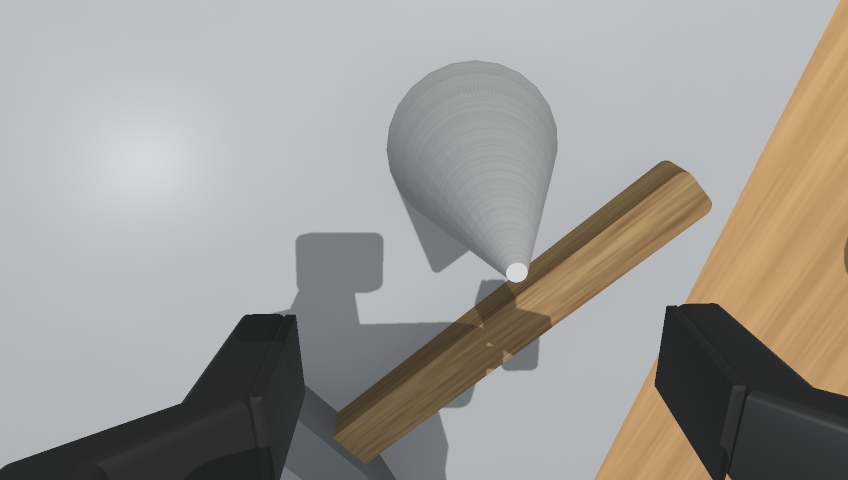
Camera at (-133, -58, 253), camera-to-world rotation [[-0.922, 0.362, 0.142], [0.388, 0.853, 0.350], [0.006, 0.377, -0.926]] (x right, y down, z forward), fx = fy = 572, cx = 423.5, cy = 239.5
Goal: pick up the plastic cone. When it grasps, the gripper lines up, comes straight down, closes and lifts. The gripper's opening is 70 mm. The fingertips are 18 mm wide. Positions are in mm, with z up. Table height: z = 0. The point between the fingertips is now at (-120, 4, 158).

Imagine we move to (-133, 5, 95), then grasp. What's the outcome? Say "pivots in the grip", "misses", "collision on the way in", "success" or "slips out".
success
